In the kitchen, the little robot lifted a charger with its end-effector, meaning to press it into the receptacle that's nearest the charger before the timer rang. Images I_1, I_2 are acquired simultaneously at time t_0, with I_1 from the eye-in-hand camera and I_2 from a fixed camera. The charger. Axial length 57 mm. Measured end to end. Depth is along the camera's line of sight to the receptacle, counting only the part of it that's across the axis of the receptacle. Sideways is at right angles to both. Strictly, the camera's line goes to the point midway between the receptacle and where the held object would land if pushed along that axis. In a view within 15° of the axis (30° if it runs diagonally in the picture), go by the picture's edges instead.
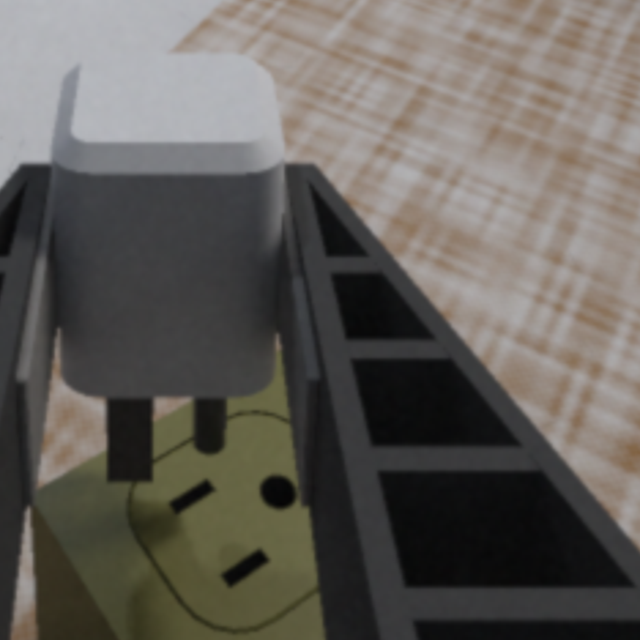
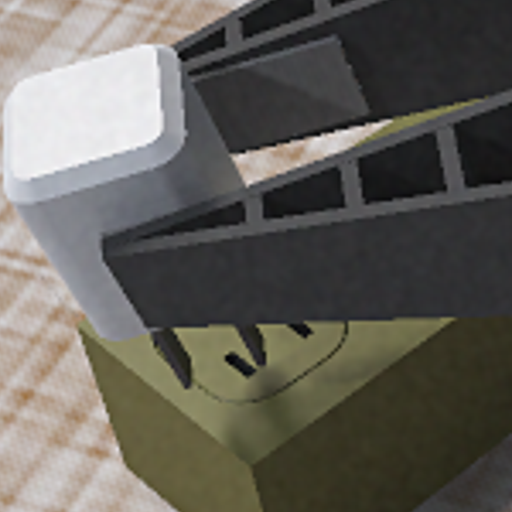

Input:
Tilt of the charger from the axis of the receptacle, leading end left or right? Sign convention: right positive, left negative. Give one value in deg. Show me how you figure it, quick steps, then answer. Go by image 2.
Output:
Leading end at [223, 342]
50 mm back along its center line: [103, 140]
If it were straight, that would be at [162, 121]
The difference has a component of 61.3 px left
At about 6.82 px/mm, that's 61.3 / 6.82 = 9.0 mm
Its tail end leans asin(9.0 / 50) = 10° that way, so its leading end points right
Answer: +10
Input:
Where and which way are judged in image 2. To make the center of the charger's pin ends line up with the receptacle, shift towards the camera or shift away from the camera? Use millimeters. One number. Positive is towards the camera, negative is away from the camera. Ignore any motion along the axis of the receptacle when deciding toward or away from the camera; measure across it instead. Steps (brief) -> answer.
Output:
Image 2: leading end at [223, 342], receptacle at [250, 330]
Image 1: leading end at [167, 445], receptacle at [246, 512]
Let g be the gap along the axis, d the offset away from image 2's camera, and s the offset to the right in image 2
s ≈ -4.9 mm
In image 2 it looks -0.9 mm out along the axis: 0.7 g + 0.71 d + 0.01 s = -0.9
In image 1 it looks -12.1 mm across the axis (right is positive): 0.96 d + 0.27 s = -12.1
Solving: g = 10.2 mm, d = -11.2 mm
Answer: -11.2
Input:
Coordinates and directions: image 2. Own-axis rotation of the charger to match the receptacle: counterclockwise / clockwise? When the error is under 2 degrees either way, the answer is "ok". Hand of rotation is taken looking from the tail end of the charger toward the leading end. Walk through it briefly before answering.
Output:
Across its leading end, its midline runs from [182, 354] to [263, 330]
Matched to the receptacle, that would run from [191, 370] to [254, 315]
So it's rolled about 34° clockwise
Answer: counterclockwise
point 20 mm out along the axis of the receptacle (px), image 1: [256, 425]
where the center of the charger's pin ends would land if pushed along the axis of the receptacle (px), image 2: [234, 382]
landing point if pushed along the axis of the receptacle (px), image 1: [165, 487]
